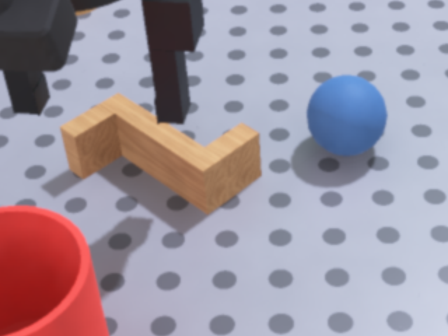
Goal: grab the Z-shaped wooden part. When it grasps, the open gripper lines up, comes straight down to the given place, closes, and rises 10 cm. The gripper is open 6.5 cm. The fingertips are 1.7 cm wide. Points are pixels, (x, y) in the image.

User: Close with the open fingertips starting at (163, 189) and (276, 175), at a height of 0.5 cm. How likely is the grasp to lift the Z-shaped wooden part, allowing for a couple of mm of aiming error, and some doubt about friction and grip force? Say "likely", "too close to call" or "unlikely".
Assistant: too close to call
